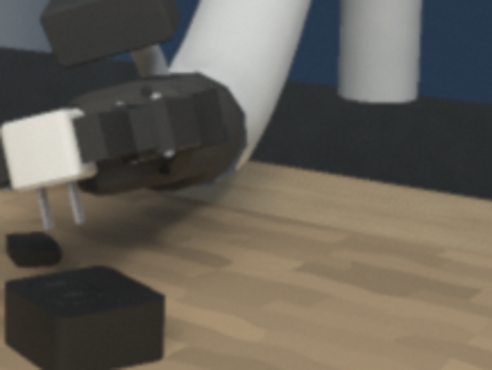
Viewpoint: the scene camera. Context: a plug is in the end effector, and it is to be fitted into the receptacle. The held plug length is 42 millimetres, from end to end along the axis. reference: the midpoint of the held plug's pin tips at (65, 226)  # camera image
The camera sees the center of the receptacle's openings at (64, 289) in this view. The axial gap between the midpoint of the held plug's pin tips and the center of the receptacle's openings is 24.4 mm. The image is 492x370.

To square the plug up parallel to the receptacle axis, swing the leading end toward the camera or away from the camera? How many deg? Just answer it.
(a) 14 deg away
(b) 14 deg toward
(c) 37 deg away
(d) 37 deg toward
a
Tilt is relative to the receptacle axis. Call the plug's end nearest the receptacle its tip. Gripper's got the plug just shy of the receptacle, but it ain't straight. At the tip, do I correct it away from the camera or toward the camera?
Away
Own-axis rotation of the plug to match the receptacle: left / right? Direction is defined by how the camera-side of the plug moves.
Left
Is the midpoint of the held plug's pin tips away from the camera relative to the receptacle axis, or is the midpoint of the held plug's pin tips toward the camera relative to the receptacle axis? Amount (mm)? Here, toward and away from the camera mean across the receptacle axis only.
Unclear from this view: probably between 9 mm toward and 2 mm away. A closer look or another angle would help.
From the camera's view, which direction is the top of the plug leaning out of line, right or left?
Left
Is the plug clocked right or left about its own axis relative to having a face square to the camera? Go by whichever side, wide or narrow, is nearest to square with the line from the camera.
Left
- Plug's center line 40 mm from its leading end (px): (41, 121)
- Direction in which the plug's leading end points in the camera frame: [0.21, 0.97, -0.11]
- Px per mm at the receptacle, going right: 2.7
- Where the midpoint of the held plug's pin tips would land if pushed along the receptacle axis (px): (65, 289)
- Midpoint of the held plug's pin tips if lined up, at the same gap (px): (65, 226)
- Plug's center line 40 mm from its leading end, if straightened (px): (66, 121)
